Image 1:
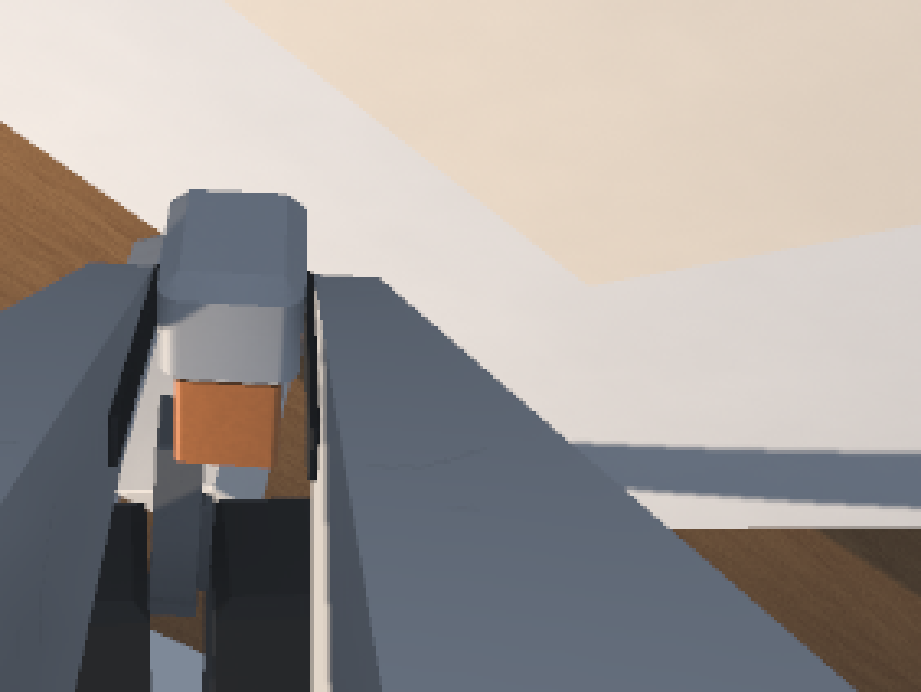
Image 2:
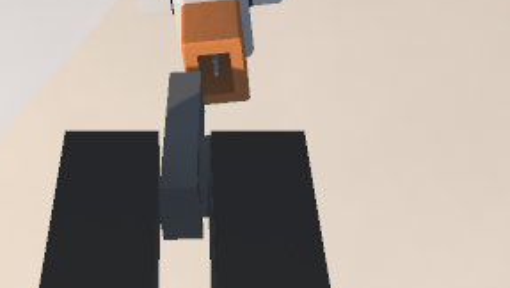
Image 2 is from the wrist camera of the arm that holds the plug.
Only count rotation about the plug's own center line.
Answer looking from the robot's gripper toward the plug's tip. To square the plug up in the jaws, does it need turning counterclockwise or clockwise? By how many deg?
5° clockwise
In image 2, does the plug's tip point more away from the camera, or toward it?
Away
